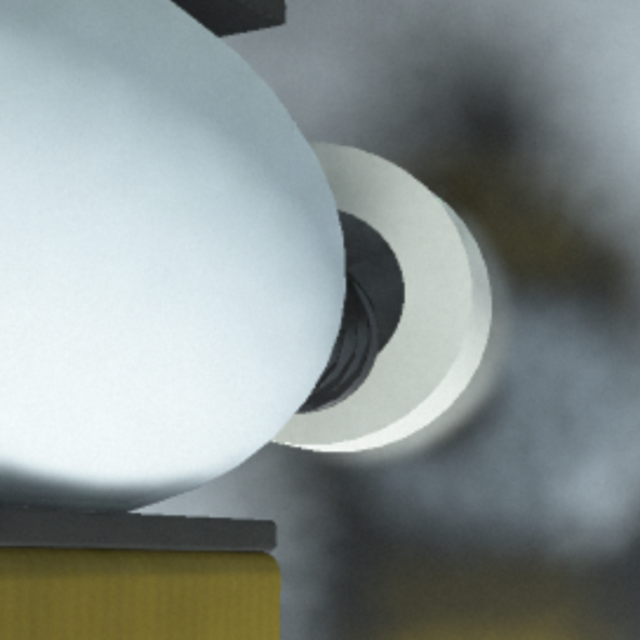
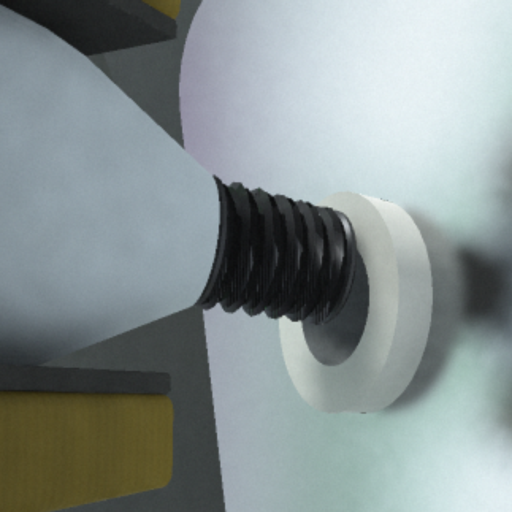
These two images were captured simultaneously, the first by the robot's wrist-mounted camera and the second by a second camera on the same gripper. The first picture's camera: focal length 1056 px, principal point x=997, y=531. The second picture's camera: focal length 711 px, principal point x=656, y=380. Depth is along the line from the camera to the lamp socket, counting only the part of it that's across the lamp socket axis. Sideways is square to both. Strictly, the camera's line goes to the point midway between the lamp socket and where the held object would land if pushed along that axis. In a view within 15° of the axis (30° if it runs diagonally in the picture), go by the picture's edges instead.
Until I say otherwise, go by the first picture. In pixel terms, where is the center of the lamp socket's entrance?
x=312, y=293

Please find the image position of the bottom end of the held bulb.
x=295, y=335

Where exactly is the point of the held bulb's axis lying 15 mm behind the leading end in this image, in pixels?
x=170, y=293

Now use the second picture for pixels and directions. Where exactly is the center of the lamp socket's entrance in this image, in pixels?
x=333, y=302

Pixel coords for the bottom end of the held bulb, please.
x=330, y=268

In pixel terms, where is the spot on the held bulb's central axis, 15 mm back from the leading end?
x=154, y=232

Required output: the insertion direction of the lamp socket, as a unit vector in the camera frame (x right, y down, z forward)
[0.59, 0.03, 0.81]

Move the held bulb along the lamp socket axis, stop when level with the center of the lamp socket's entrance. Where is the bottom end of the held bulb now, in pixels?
x=337, y=269

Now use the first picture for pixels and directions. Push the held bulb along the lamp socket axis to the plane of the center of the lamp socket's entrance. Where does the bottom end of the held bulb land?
x=301, y=337

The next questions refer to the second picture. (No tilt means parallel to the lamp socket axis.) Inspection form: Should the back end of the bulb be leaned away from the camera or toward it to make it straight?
The back end should be leaned 5° toward the camera.

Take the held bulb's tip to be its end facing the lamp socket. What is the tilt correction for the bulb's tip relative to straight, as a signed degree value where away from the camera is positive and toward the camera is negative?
+5°

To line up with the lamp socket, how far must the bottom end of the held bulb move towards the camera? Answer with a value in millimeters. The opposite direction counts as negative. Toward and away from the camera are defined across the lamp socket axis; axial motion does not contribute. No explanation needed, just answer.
-0.1

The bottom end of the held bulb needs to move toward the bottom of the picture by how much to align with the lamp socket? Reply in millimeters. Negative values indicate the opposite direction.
+3.4

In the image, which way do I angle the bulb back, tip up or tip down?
Tip up

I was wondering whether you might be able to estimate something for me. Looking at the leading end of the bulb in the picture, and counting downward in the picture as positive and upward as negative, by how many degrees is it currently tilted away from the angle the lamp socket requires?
+3°
